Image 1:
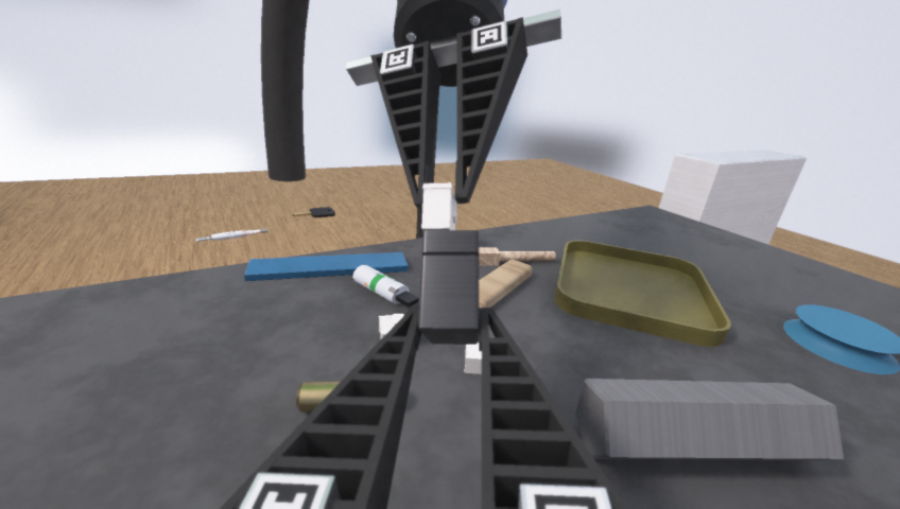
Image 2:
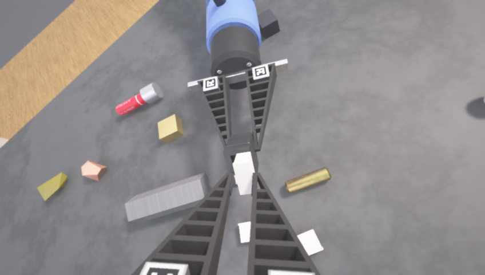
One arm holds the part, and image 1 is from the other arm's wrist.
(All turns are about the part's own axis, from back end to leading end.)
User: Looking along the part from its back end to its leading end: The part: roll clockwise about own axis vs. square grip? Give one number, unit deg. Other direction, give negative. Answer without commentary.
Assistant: -11
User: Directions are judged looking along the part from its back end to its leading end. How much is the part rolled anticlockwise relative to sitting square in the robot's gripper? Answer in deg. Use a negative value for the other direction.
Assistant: 11
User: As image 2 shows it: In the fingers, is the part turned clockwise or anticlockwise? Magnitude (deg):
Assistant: Anticlockwise, 11°
